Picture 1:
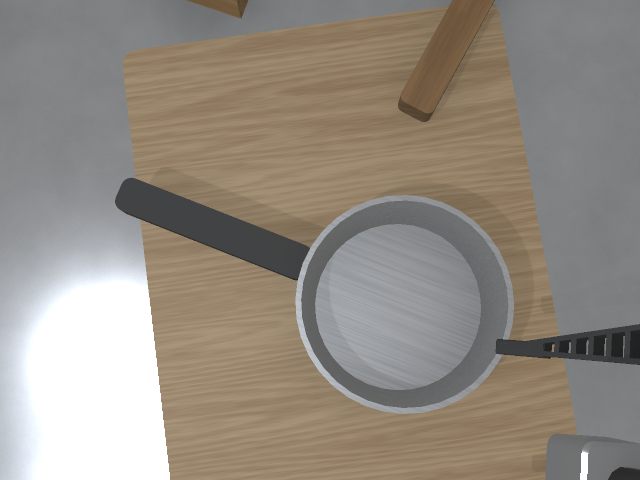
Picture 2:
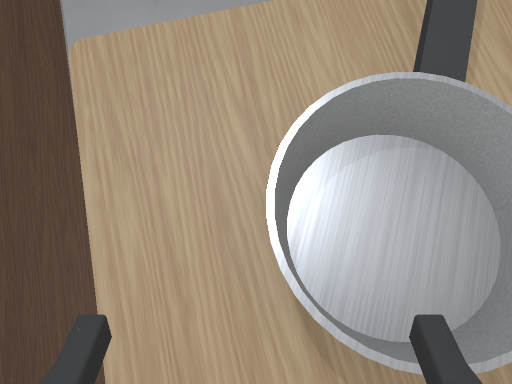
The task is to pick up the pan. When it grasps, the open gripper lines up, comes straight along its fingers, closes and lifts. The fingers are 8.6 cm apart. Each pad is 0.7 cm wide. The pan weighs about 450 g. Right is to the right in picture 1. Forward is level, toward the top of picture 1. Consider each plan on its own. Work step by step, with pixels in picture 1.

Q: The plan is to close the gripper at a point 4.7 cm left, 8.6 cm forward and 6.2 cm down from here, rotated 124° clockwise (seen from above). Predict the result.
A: Open fingertips: [341, 241] and [447, 327]
Their height above the table: 2.9 cm
Way in: a finger hits the pan at [307, 269].
Answer: A finger hits the pan on the way in.

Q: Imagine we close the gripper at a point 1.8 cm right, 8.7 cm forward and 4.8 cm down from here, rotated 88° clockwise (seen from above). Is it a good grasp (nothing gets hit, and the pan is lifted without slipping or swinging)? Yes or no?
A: Open fingertips: [432, 276] and [572, 283]
Their height above the table: 4.3 cm
Way in: clear.
The fingers overlap it by 1.0 cm from their tips.
Width at the pads: 0.5 cm
Once gripped, the pads press on it about 15° from head-on.
Weight: about 450 g
Center of mass: [385, 299]
That's more twist than the pads can resist.
Answer: No
